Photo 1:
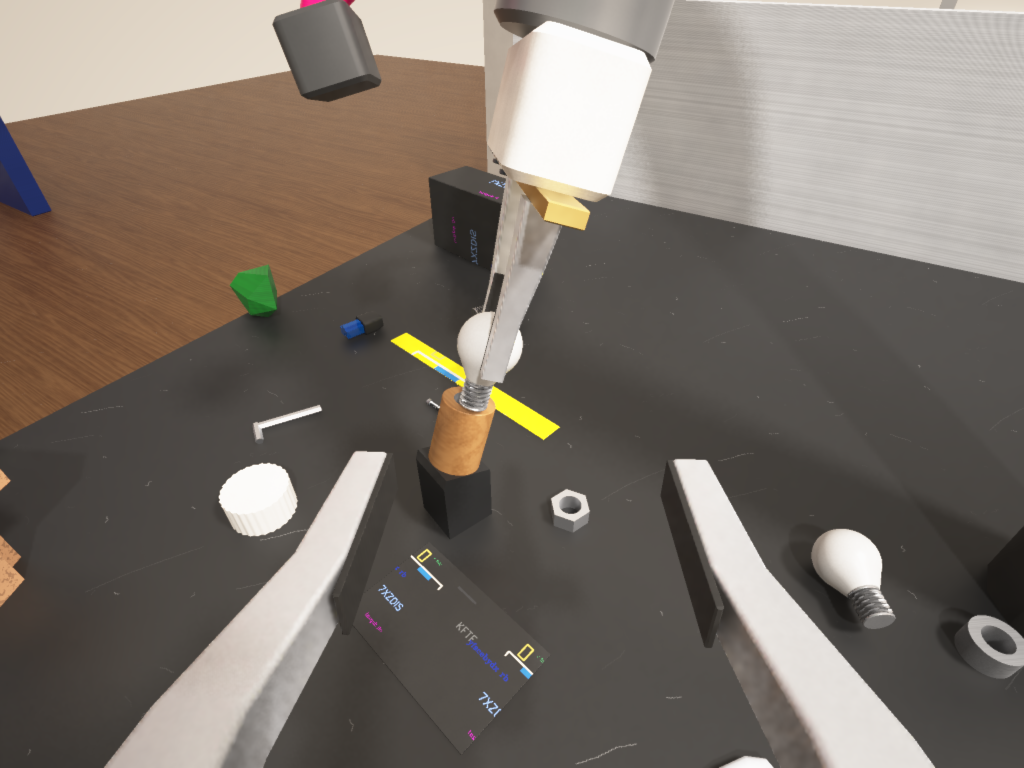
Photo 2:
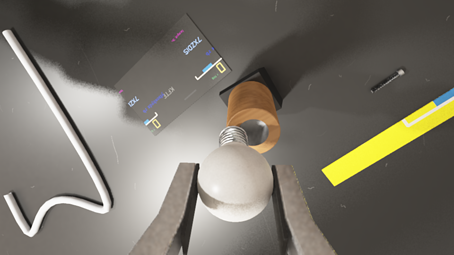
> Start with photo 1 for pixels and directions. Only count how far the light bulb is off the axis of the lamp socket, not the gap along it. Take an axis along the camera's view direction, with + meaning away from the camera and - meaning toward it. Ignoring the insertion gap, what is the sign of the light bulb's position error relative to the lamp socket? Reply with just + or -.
-

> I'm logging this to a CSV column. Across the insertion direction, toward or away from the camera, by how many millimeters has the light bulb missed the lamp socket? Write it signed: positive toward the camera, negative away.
10

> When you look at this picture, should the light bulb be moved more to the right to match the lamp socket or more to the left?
left
